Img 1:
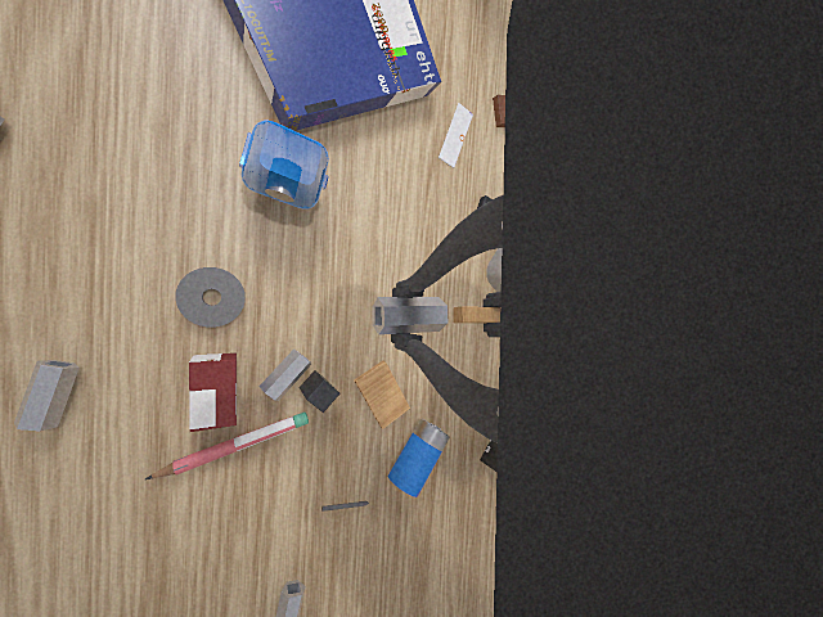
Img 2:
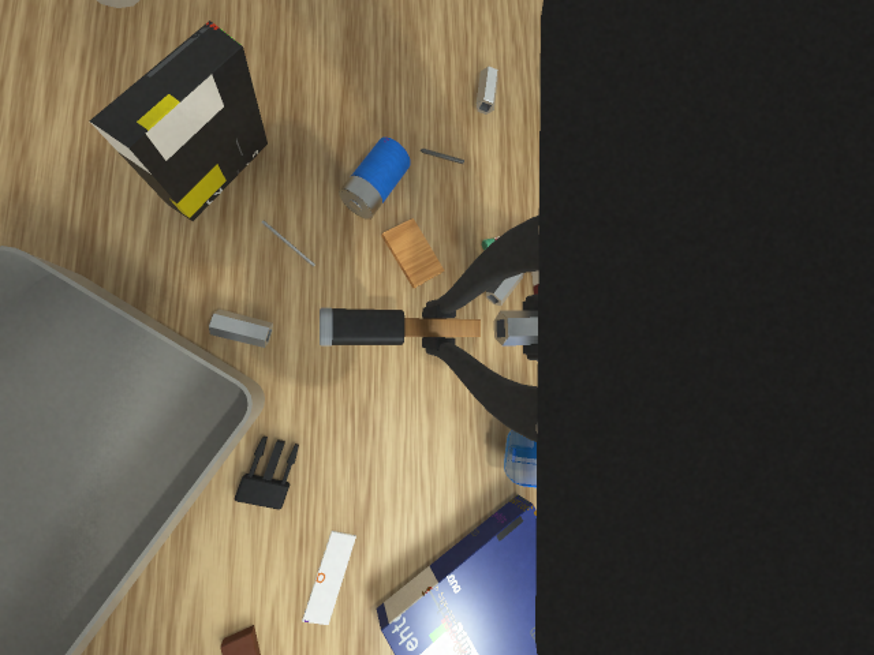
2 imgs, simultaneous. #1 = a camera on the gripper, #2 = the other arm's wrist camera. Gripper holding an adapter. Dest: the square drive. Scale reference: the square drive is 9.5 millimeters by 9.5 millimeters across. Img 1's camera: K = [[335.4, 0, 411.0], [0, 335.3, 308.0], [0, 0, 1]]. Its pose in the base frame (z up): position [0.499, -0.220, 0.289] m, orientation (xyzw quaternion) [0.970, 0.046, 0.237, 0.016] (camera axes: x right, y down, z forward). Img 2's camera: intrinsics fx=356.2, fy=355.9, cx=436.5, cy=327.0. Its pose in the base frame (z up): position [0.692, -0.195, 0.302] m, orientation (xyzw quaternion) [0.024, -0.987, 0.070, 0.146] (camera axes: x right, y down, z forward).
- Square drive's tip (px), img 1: x=457, y=314
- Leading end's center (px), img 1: x=440, y=314
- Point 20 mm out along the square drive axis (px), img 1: x=428, y=314
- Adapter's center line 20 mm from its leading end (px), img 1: x=408, y=315
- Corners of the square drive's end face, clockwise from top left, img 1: x=453, y=307, x=462, y=306, x=462, y=322, x=453, y=323
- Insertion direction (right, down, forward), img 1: [0.89, 0.02, 0.46]
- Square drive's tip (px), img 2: x=477, y=328
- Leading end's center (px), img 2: x=500, y=328
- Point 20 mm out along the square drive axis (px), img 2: x=510, y=328
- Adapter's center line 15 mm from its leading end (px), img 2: x=524, y=327
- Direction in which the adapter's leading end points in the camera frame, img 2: [-0.95, 0.03, -0.30]
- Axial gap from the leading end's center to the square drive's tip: 13.4 mm
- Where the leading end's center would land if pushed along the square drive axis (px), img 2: x=478, y=328
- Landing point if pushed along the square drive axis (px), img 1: x=459, y=314
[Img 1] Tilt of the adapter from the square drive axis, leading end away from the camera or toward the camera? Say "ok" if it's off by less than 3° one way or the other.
ok
